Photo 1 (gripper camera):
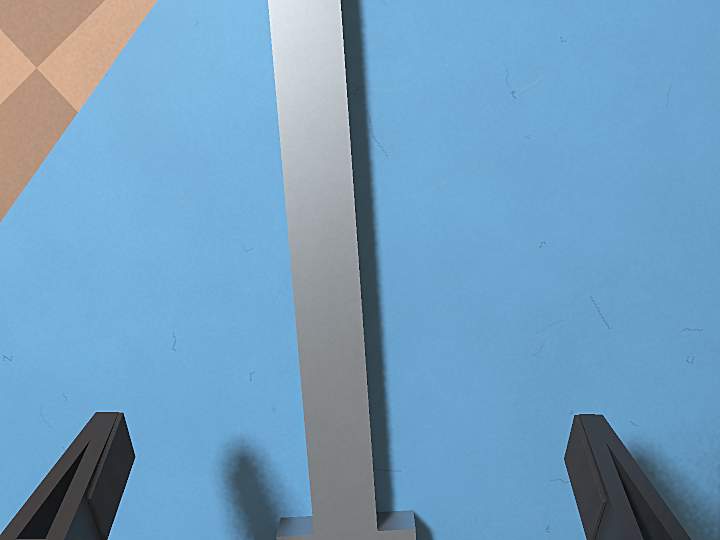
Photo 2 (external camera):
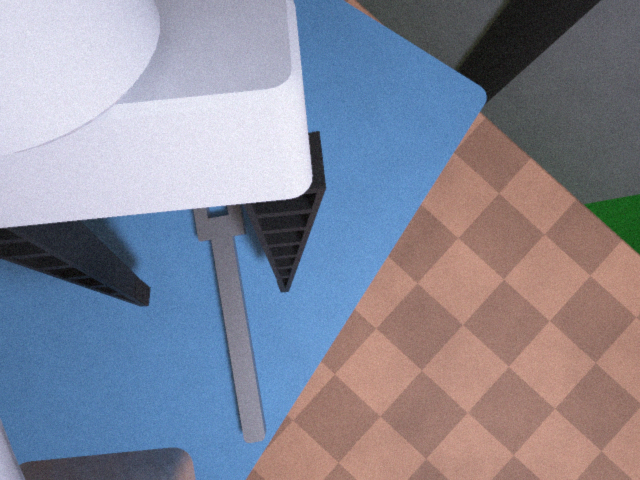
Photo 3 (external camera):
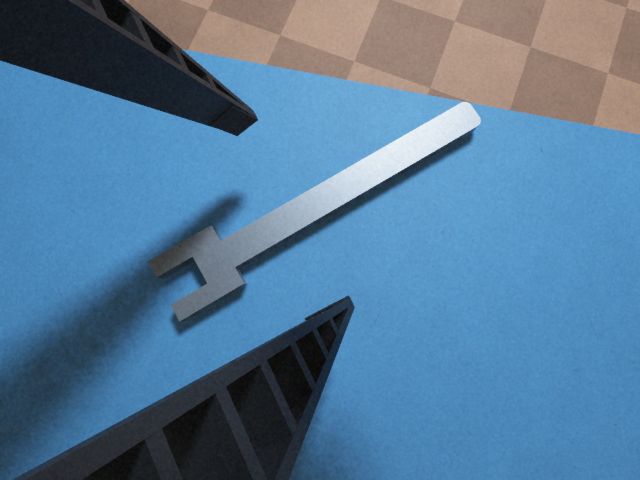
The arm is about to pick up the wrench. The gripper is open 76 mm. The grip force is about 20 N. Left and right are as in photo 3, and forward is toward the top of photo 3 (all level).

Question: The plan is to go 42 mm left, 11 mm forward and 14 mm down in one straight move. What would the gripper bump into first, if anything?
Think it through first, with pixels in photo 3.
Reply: Path of the gripper's tip: [290, 211] to [192, 194]
Height above the table: 31 mm to 17 mm
Nothing is in the way.
Answer: Nothing
